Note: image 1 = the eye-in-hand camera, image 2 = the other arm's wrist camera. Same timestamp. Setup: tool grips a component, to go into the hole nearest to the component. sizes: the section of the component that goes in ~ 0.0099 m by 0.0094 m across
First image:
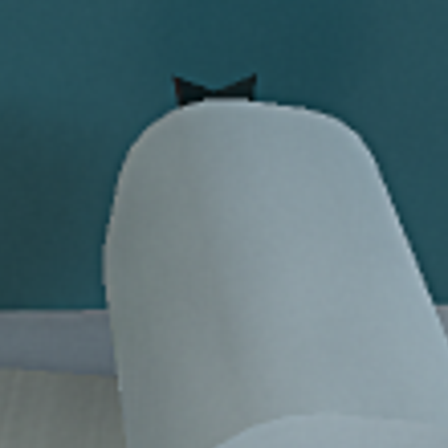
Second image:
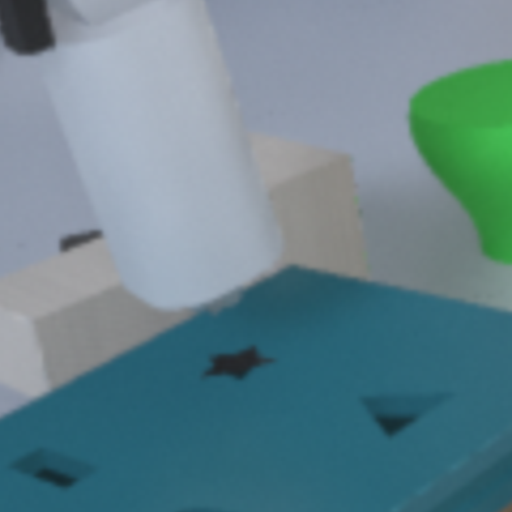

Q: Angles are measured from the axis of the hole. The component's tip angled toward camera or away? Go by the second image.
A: away
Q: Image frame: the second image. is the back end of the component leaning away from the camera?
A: no
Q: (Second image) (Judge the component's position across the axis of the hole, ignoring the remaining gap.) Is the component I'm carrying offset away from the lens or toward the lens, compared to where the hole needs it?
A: It's offset toward the lens.
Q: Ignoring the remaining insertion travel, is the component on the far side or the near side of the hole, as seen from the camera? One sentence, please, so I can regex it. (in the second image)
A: It is on the near side.
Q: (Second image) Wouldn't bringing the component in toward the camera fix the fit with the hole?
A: No
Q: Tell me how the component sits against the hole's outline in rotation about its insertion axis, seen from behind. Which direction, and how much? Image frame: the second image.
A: Clockwise, 15.3 degrees
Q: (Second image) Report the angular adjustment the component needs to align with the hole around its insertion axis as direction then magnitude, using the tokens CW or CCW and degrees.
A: CCW 15.3
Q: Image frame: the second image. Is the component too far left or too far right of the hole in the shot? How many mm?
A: Left, 1 mm
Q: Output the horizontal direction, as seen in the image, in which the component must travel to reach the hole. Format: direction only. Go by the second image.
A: right
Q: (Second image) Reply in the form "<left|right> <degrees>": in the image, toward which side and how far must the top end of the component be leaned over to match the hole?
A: right 7.7
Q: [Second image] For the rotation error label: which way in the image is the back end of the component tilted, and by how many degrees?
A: Left, 7.7°
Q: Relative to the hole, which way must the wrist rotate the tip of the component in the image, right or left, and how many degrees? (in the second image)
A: Left, 7.7 degrees
